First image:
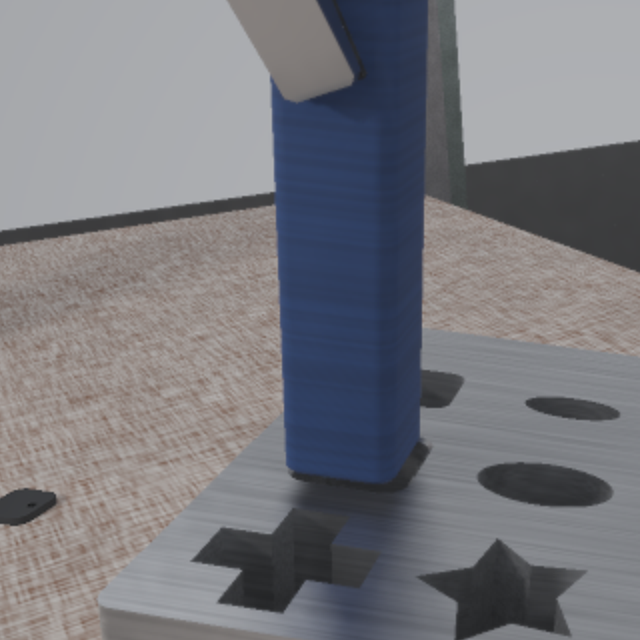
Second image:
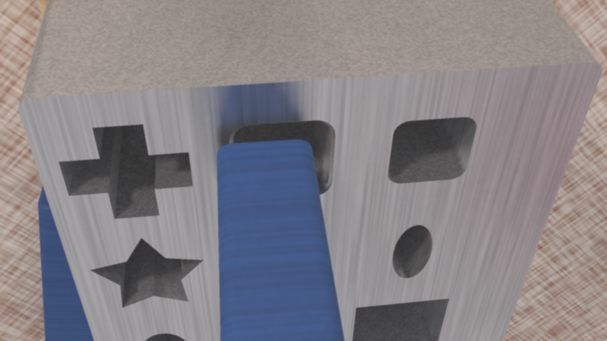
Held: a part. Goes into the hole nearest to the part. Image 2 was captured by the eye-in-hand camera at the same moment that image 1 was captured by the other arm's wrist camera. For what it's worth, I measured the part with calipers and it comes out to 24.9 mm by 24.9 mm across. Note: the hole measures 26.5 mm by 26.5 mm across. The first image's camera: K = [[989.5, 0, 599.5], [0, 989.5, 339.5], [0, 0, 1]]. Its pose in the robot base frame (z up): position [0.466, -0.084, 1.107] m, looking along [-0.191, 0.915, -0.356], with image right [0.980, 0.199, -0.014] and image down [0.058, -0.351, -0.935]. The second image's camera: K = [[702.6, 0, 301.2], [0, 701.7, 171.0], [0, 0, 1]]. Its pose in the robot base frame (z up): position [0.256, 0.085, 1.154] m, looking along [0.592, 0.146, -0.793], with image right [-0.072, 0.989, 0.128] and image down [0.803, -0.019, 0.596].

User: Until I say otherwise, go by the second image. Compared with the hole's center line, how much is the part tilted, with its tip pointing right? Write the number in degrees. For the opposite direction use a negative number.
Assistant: 2
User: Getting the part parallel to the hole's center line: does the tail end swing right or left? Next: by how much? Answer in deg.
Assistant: right, 2°
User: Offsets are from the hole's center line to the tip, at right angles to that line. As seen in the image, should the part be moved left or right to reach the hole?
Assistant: Right
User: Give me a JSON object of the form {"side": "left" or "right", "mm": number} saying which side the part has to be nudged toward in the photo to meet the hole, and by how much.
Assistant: {"side": "right", "mm": 5.2}
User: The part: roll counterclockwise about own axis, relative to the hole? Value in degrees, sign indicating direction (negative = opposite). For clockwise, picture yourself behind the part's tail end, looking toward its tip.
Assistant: 0
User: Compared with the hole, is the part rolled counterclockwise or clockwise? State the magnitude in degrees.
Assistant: 0°
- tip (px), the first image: (355, 453)
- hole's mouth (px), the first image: (362, 457)
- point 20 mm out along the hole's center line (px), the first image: (363, 380)
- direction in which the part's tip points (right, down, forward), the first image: [-0.09, 0.92, 0.39]
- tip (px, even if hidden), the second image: (265, 173)
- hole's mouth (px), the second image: (283, 162)
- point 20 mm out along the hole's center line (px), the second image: (291, 215)
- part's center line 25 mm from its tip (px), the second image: (271, 243)
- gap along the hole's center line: 3.7 mm
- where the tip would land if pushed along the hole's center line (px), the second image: (264, 164)
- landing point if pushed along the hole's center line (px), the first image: (355, 467)
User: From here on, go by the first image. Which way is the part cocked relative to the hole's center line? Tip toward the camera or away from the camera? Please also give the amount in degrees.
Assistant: away, 1°
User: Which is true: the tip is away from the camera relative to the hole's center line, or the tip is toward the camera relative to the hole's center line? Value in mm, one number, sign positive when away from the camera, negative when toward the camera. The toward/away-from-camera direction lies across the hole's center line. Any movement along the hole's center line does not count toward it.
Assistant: -4.9
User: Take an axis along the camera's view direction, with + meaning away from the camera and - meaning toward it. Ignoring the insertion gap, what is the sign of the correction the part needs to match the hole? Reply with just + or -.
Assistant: +
